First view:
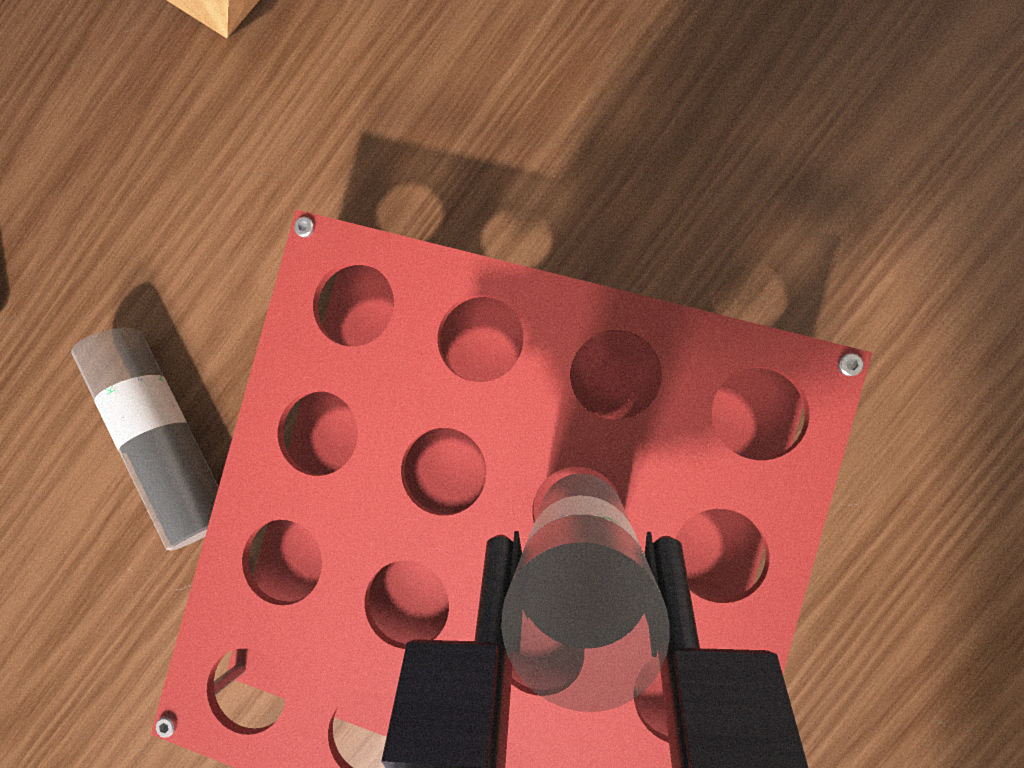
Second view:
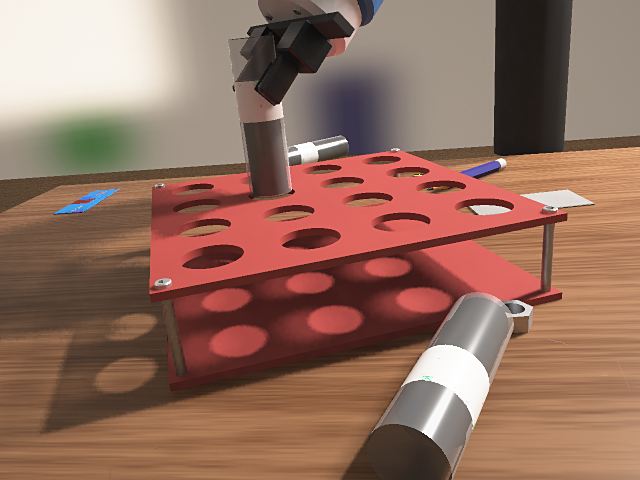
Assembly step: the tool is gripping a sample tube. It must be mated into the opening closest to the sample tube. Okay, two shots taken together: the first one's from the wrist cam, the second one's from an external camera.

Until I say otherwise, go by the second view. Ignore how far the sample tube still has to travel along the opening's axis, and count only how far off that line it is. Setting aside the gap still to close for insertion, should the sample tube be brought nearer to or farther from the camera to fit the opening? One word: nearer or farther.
nearer
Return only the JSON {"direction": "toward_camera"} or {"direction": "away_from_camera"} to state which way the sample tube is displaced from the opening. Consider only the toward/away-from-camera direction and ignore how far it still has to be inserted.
{"direction": "away_from_camera"}
